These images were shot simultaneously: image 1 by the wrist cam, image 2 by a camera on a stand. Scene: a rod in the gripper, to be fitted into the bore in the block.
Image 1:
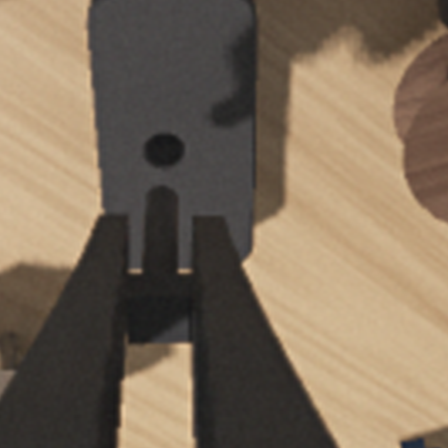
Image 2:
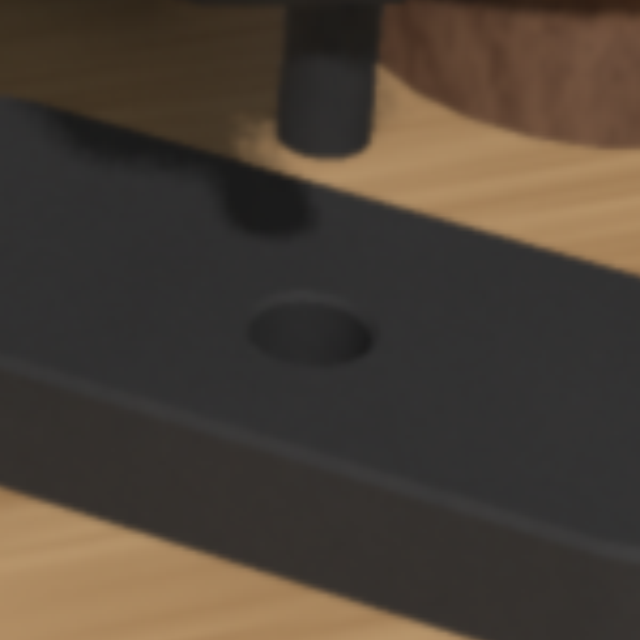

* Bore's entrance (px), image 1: [165, 151]
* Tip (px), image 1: [161, 198]
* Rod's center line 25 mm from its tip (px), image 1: [159, 299]
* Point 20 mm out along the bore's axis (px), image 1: [164, 218]
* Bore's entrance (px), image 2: [310, 328]
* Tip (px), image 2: [323, 135]
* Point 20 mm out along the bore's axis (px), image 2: [334, 58]
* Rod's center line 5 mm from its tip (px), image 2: [329, 66]
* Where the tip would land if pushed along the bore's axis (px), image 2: [305, 331]
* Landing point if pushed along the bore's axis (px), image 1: [162, 150]
